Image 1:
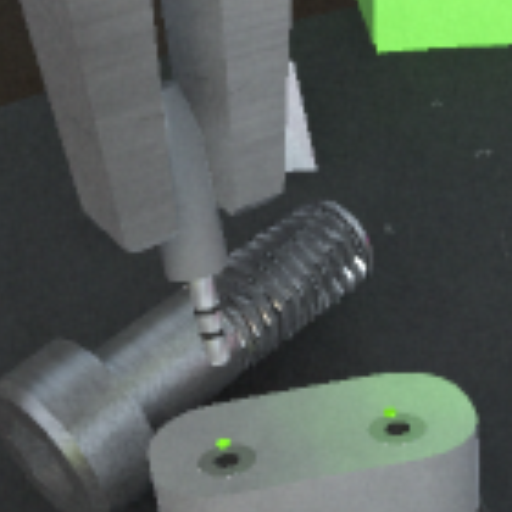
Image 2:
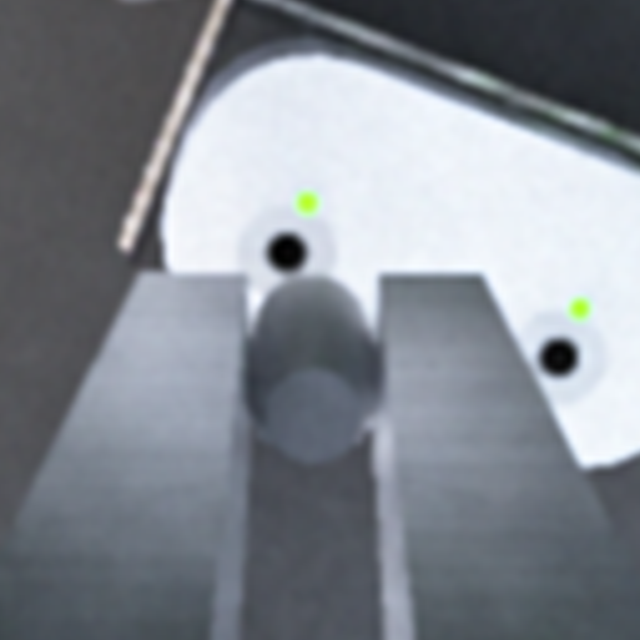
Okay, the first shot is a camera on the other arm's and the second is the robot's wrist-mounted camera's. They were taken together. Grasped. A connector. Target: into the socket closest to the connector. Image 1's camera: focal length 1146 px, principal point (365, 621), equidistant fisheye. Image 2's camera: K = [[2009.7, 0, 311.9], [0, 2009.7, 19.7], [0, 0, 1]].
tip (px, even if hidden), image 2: (310, 299)

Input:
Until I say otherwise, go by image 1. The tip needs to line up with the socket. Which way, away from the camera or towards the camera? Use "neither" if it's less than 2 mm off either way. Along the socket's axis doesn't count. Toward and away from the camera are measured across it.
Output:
neither

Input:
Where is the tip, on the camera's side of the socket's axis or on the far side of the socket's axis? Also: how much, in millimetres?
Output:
0 mm
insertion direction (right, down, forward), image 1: [0.08, 0.75, 0.65]
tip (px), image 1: (219, 360)
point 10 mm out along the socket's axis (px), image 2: (291, 278)
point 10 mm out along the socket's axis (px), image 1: (216, 400)

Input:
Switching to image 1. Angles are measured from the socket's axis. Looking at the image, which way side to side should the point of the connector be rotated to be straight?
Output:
Left

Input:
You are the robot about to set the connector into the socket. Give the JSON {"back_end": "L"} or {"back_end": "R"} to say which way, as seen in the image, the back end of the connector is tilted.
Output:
{"back_end": "L"}
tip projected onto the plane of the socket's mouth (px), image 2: (301, 256)
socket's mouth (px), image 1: (227, 460)
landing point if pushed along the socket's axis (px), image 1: (235, 458)
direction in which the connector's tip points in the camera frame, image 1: [0.15, 0.76, 0.63]

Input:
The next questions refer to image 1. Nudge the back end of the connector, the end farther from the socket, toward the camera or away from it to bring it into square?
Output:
Toward the camera
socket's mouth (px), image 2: (286, 252)
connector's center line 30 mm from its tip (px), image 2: (312, 382)
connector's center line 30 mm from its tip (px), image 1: (171, 155)

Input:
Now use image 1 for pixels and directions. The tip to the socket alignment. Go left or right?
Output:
left

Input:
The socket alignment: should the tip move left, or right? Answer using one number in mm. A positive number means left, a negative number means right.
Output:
1

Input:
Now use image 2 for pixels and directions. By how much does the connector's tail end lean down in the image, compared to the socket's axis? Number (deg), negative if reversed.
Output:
-3.2

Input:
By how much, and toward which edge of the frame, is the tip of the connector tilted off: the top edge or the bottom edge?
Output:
3.2° toward the bottom edge
